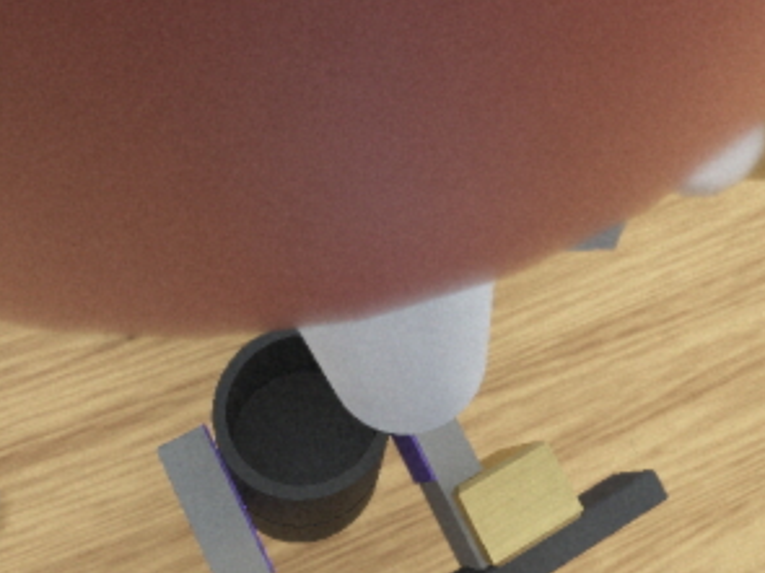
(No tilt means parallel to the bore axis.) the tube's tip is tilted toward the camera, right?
no

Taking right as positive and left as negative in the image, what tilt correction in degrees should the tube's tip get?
-6.8°

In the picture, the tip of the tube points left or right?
right

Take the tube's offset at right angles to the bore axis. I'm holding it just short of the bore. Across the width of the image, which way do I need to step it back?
To the left.

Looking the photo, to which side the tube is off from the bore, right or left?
Right

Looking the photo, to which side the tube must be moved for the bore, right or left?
Left

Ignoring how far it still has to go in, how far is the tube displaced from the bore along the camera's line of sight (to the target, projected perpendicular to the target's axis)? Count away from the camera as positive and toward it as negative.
+5.9 mm

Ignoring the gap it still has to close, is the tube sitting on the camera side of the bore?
No

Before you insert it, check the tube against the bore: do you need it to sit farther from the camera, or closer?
Closer
